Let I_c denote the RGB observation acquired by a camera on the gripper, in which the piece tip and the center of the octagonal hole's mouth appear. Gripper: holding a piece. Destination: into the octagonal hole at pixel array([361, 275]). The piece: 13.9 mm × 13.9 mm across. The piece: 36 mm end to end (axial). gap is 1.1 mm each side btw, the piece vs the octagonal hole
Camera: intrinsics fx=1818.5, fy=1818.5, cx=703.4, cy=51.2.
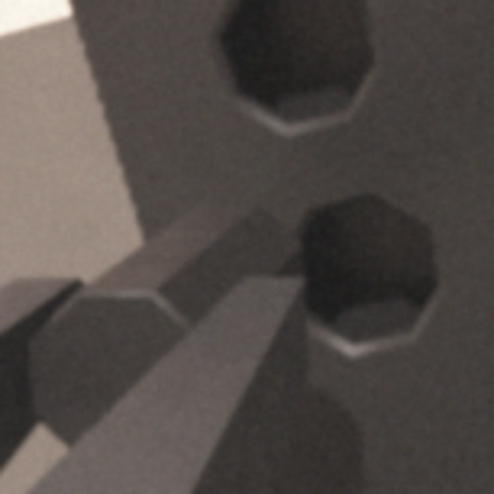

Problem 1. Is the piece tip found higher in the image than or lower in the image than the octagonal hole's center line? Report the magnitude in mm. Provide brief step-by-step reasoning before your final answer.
Tip at (233, 273), octagonal hole at (361, 275)
Gap along the axis ≈ 24.3 mm
Pushed straight in, it lands at (289, 205)
Its miss has a component of 70.2 px toward the top of the picture
Scale that way ≈ 8.7 px/mm
Offset = 70.2 / 8.7 = 8.1 mm
Answer: 8.1 mm higher

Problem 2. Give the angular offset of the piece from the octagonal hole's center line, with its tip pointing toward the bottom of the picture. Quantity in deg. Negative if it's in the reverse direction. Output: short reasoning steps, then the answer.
Tip at (233, 273)
30 mm back along its center line: (142, 356)
If it were straight, that would be at (139, 387)
The difference has a component of 29.9 px toward the top of the picture
At about 11.76 px/mm, that's 29.9 / 11.76 = 2.5 mm
Its tail end leans asin(2.5 / 30) = 5° that way, so its tip points toward the bottom of the picture
Answer: 5

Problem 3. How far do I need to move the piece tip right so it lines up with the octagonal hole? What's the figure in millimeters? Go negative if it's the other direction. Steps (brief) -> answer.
Tip at (233, 273), octagonal hole at (361, 275)
Gap along the axis ≈ 24.3 mm
Pushed straight in, it lands at (289, 205)
Its miss has a component of 69.0 px left
Scale that way ≈ 9.03 px/mm
Offset = 69.0 / 9.03 = 7.6 mm
Answer: 7.6
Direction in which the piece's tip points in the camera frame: [-0.01, -0.10, 0.99]
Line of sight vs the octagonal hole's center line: 21 deg
